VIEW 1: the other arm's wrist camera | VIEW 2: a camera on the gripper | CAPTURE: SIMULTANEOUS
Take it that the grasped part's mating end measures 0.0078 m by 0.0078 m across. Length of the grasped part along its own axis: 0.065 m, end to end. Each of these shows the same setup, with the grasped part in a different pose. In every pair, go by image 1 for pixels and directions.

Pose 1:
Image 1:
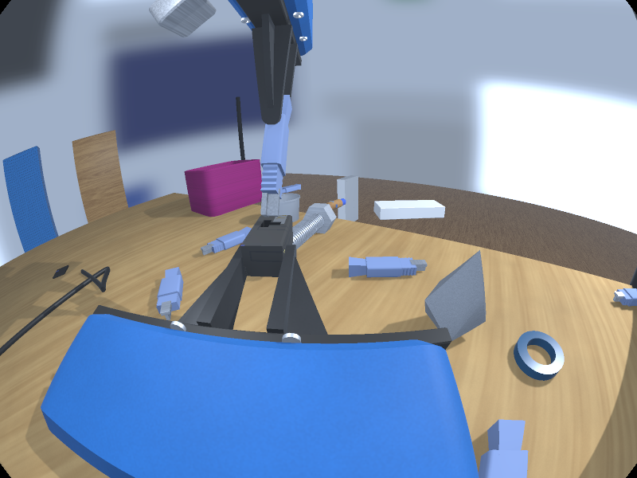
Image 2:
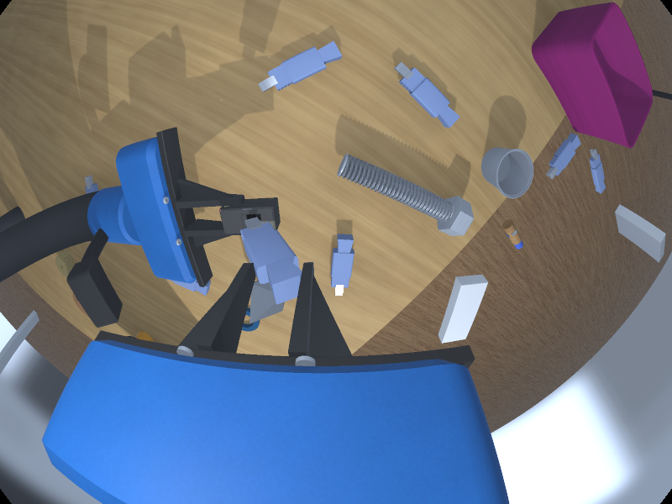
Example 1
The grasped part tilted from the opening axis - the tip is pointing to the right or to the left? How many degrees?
Left, 7 degrees
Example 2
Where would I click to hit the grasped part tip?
(270, 215)
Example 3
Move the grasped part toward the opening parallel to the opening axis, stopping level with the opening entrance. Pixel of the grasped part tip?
(270, 223)

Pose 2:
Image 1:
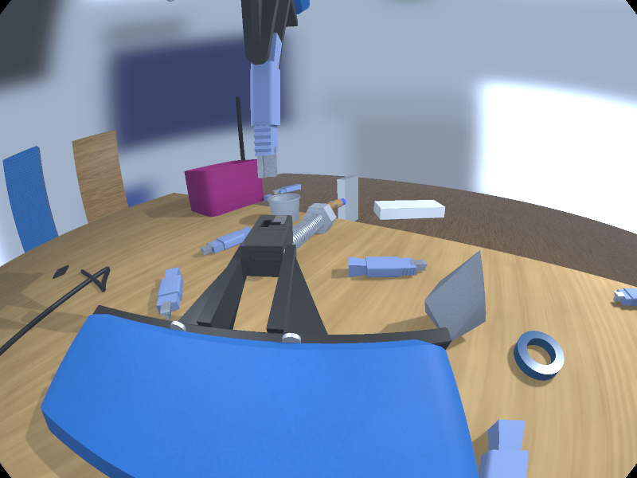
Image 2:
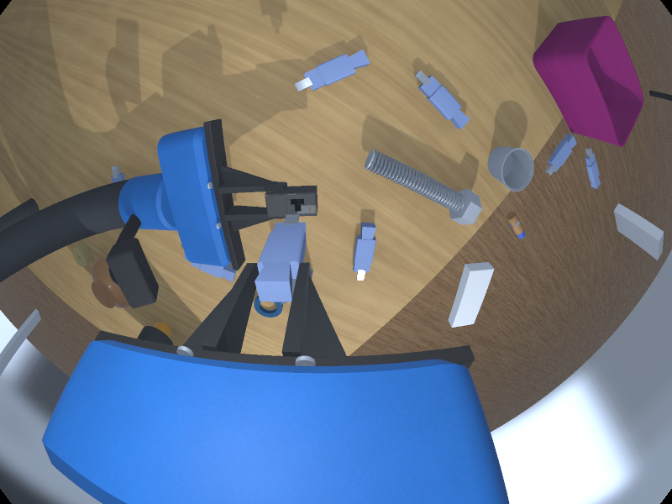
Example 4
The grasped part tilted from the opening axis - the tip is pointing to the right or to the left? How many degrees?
0 degrees
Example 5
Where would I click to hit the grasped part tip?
(268, 176)
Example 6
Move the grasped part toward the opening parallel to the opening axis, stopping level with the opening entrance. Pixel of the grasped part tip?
(271, 223)

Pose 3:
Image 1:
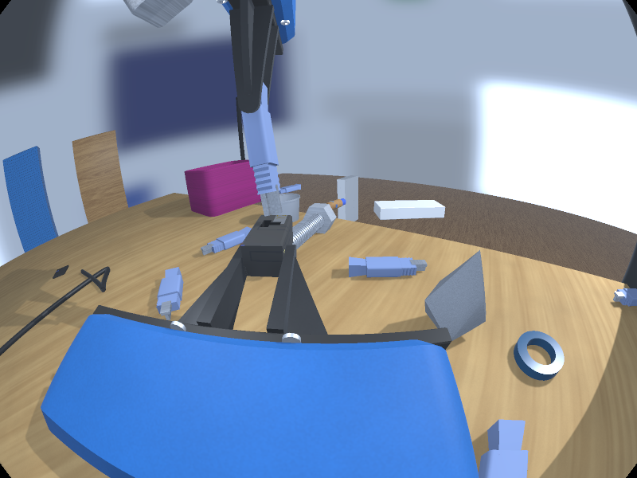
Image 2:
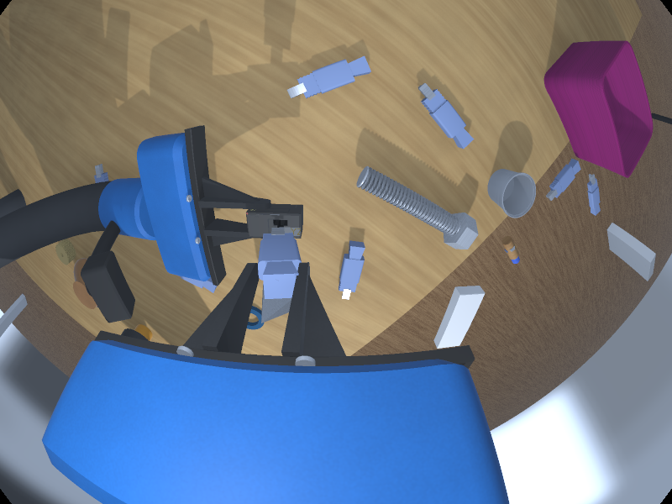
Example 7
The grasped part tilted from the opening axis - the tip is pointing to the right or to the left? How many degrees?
Right, 7 degrees
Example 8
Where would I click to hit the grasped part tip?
(274, 213)
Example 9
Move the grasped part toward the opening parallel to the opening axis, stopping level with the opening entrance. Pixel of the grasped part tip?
(274, 224)

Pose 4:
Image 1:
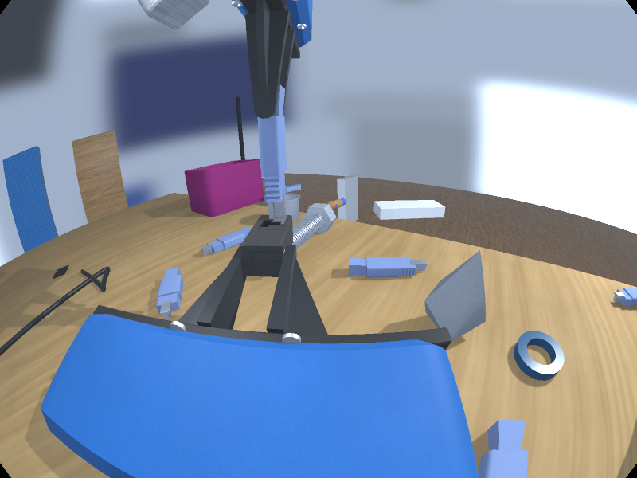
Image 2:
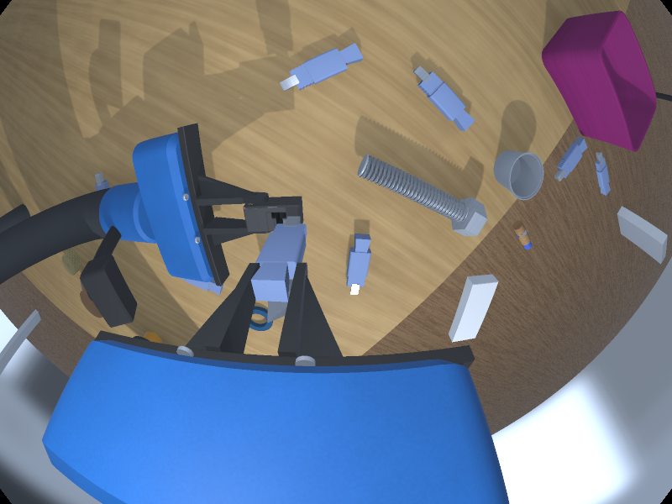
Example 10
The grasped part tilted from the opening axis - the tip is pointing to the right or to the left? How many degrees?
Right, 1 degree
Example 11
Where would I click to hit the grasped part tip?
(278, 216)
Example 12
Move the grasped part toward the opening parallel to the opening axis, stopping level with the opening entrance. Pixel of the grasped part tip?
(278, 216)

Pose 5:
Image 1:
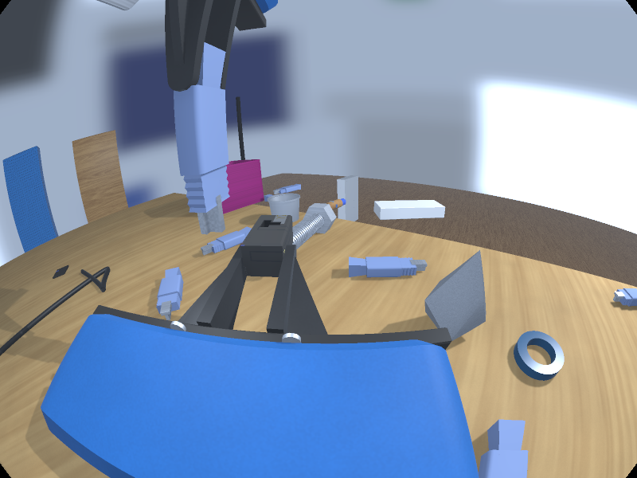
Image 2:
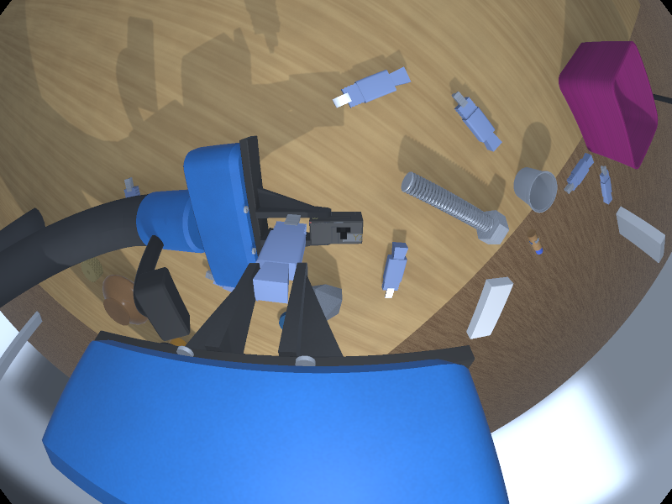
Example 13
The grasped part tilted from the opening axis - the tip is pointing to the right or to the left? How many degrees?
Right, 1 degree
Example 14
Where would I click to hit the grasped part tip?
(215, 230)
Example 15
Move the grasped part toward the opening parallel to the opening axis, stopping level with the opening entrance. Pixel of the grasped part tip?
(219, 252)

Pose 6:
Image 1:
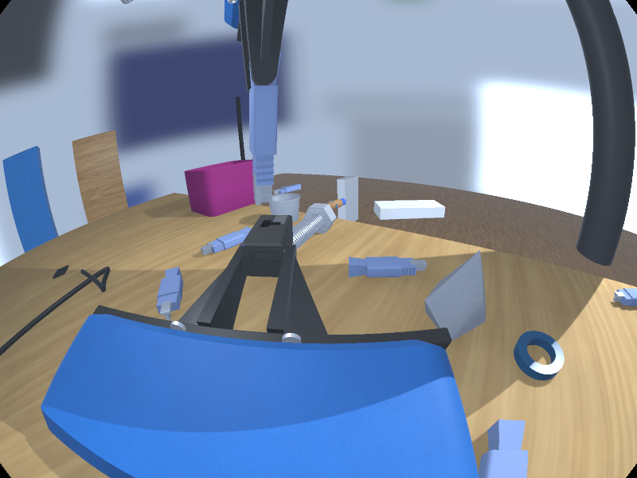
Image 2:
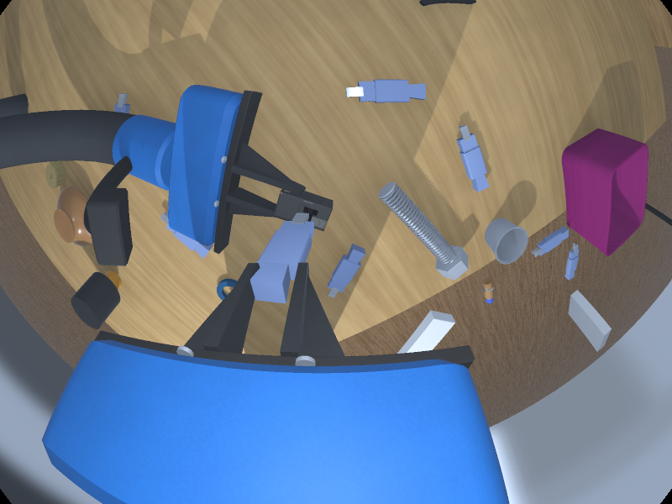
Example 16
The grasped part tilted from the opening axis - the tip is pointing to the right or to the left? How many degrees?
Left, 2 degrees
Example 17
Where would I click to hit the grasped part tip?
(263, 201)
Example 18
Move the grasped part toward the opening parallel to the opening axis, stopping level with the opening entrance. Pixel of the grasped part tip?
(265, 225)
